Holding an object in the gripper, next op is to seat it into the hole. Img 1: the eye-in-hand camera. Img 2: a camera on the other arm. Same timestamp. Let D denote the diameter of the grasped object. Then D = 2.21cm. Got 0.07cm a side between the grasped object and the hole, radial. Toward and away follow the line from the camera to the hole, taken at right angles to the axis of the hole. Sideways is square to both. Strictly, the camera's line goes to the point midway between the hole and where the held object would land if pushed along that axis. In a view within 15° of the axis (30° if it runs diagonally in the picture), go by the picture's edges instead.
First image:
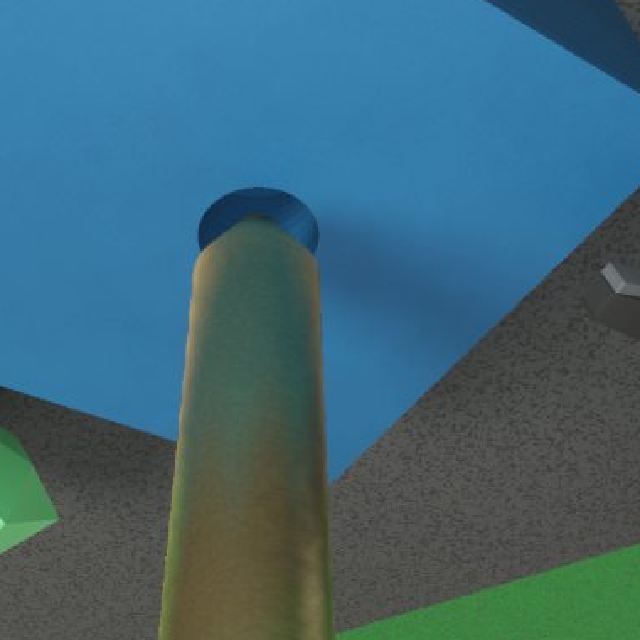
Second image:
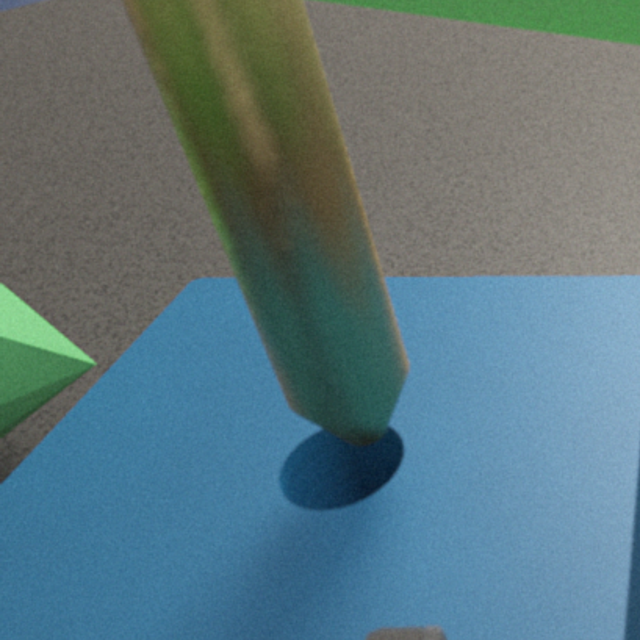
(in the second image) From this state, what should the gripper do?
Move the object 5.8 mm to the left. Then slide it straight in.
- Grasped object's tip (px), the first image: [257, 230]
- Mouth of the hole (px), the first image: [258, 237]
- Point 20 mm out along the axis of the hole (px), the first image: [259, 309]
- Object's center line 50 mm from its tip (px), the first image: [251, 448]
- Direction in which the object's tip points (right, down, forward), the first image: [0.02, -0.76, 0.64]
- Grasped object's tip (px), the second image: [367, 432]
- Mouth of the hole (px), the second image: [342, 462]
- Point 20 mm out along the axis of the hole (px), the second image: [314, 383]
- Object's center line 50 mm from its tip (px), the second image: [285, 199]
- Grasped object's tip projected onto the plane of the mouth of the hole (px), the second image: [373, 451]
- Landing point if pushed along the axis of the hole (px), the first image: [257, 213]
